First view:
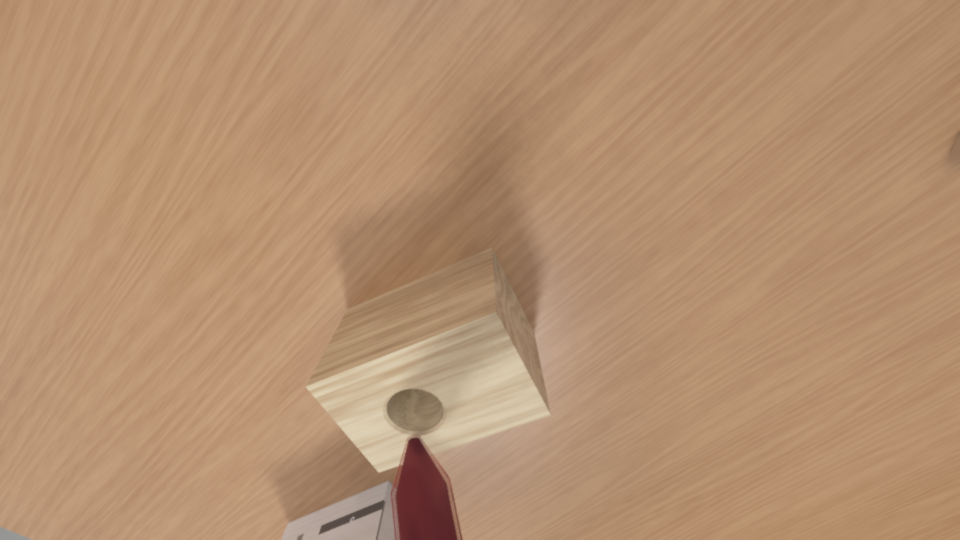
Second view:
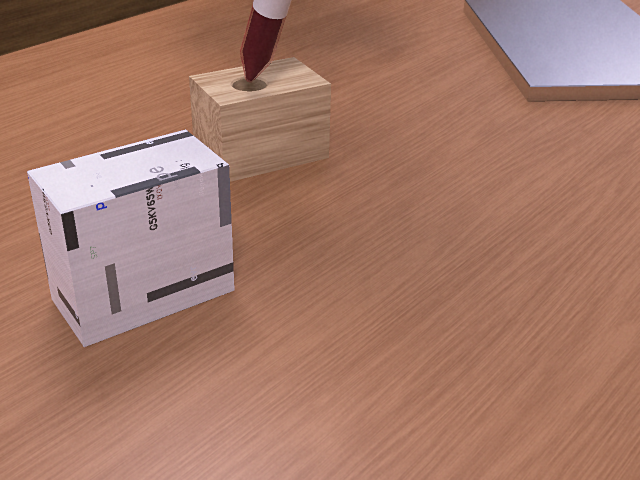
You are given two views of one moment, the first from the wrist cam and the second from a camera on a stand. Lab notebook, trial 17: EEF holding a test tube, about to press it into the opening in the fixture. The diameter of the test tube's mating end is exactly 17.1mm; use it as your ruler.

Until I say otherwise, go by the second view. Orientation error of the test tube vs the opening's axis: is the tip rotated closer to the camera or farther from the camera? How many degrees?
13° farther
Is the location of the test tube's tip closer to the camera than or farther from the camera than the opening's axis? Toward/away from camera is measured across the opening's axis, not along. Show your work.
The second view: tip at (249, 79), opening at (249, 83)
The first view: tip at (413, 438), opening at (414, 412)
Let g be the gap along the axis, d the offset away from the second view's camera, and s the offset to the right in the second view
s ≈ -0.2 mm
In the second view it looks 1.9 mm out along the axis: 0.92 g + 0.39 d = 1.9
In the first view it looks 7.4 mm out along the axis: 0.72 g - 0.68 d - 0.15 s = 7.4
Solving: g = 4.6 mm, d = -6.0 mm
=> closer
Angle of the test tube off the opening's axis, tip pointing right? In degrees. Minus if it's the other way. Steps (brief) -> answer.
Tip at (249, 79)
30 mm back along its center line: (263, 31)
If it were straight, that would be at (247, 23)
The difference has a component of 15.4 px right
At about 2.02 px/mm, that's 15.4 / 2.02 = 7.6 mm
Its back end leans asin(7.6 / 30) = 15° that way, so its tip points left
=> -15
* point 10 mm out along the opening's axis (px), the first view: (409, 438)
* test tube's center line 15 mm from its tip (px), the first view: (420, 486)
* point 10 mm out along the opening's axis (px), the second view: (249, 65)
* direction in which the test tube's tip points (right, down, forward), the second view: [-0.29, 0.67, 0.68]
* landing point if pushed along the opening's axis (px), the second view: (249, 88)
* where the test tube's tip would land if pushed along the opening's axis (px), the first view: (415, 426)
